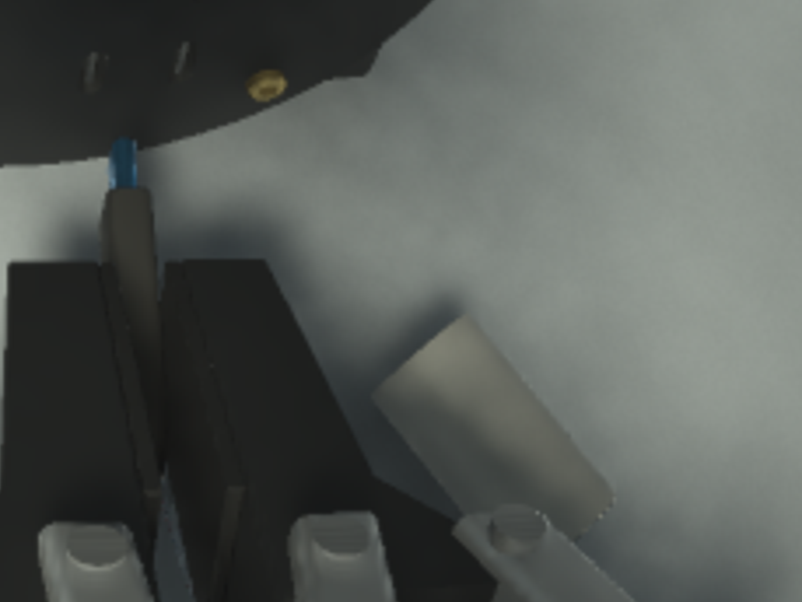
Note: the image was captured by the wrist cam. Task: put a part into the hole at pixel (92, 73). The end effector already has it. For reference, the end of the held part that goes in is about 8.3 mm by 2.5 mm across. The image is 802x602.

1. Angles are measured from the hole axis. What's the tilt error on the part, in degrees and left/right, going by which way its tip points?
8° right

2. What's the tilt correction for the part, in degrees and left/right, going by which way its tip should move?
8° left

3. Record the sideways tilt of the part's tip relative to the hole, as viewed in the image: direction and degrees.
Right, 8°

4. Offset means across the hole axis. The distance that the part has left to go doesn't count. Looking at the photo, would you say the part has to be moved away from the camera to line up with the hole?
No

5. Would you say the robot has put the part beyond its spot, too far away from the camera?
Yes

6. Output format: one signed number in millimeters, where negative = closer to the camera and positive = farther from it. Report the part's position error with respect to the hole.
6.5

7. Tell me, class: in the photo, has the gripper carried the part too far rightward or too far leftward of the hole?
It has carried it too far rightward.

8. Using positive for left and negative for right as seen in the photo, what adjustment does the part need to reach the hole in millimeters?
+1.0 mm

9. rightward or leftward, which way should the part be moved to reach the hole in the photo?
leftward
